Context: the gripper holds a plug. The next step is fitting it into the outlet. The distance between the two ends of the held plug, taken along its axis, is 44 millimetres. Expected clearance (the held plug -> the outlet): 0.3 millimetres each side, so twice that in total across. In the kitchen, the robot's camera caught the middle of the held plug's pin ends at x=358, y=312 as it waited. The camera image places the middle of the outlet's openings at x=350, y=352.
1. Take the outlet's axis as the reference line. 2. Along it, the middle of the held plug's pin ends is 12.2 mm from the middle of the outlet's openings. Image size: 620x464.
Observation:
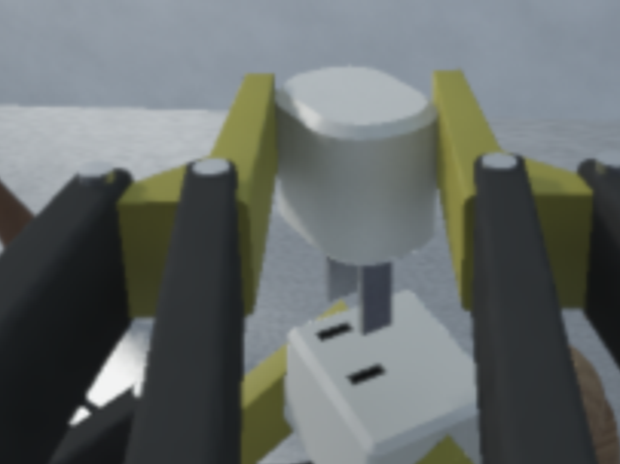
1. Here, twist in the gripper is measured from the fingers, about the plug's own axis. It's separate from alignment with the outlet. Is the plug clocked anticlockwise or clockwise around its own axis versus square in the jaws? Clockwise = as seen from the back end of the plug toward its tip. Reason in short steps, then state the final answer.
Across its tip, its midline runs from x=343, y=318 to x=372, y=307
Square in the fingers, that would run from x=341, y=313 to x=374, y=312
So it's rolled about 30° anticlockwise
Answer: Anticlockwise
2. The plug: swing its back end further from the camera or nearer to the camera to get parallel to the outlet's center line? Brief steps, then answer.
If it were straight, the plug would be seen about 48° from end-on
It's seen about 56° from end-on
Its back end leans 56 - 48 = 8° further from the camera, so its tip points nearer to the camera
Answer: Nearer
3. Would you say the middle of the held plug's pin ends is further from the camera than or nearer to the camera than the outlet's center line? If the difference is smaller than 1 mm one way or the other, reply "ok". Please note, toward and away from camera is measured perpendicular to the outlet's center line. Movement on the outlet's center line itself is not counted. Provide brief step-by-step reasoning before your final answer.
Tip at x=358, y=312, outlet at x=350, y=352
Gap along the axis ≈ 12.2 mm
Pushed straight in, it lands at x=353, y=360
Its miss has a component of 8.1 px nearer to the camera
Scale that way ≈ 3.78 px/mm
Offset = 8.1 / 3.78 = 2.1 mm
Answer: Nearer
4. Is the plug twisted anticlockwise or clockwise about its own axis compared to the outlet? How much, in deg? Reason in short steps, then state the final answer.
Across its tip, its midline runs from x=343, y=318 to x=372, y=307
Matched to the outlet, that would run from x=343, y=317 to x=372, y=307
So it's rolled about 1° anticlockwise
Answer: Anticlockwise, 1°
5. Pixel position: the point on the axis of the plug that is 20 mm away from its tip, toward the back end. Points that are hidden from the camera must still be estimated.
x=356, y=218
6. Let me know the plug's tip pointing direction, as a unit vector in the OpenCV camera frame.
[0.01, 0.94, 0.34]
